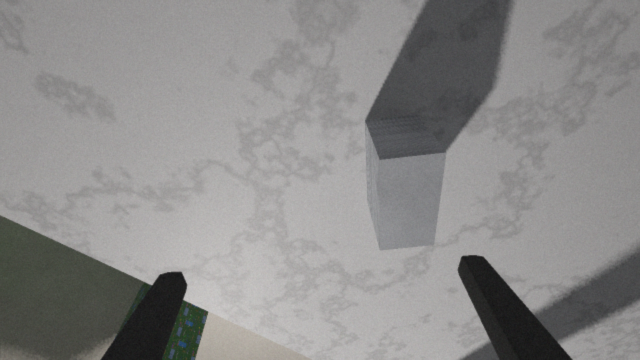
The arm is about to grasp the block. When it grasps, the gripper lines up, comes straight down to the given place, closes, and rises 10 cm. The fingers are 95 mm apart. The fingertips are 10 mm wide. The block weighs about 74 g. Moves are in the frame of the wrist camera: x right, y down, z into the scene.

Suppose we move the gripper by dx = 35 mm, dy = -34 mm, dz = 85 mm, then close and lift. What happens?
It's held firmly, and lifts cleanly.
